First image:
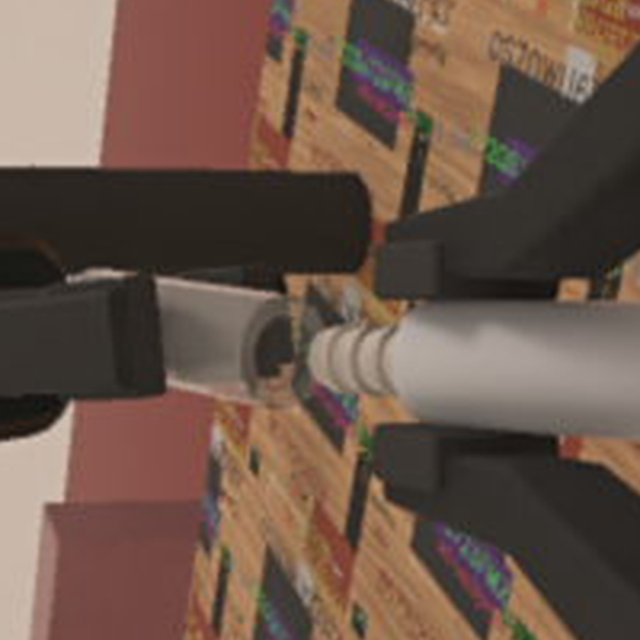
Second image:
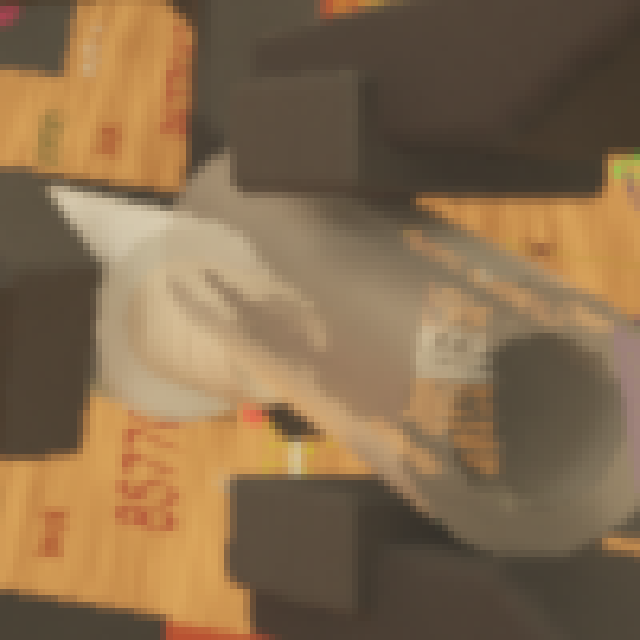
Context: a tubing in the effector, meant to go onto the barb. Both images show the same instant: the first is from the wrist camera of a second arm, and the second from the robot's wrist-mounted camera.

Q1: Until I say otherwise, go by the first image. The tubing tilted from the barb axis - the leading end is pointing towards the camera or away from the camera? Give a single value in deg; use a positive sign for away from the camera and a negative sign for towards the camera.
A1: -6

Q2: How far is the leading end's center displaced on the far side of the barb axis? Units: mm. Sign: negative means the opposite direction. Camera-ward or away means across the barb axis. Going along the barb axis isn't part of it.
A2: -6

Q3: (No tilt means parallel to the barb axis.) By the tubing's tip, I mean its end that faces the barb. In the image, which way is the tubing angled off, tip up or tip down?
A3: Tip down

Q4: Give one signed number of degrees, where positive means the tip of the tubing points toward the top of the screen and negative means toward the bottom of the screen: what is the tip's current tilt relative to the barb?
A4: -5
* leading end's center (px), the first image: (284, 352)
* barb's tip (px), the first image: (327, 358)
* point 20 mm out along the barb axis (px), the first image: (211, 353)
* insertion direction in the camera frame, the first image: [0.60, -0.04, -0.80]
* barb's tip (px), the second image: (276, 348)
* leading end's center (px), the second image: (270, 248)
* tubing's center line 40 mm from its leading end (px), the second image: (529, 417)
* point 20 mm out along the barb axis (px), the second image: (422, 392)
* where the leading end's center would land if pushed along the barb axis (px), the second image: (263, 246)
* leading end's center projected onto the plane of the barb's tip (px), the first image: (290, 353)

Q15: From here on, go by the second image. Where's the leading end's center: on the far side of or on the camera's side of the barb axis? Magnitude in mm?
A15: camera's side, 3 mm

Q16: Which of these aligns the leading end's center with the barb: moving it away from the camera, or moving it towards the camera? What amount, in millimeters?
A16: away, 3 mm

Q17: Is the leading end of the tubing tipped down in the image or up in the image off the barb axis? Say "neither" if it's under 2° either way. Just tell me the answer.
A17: up
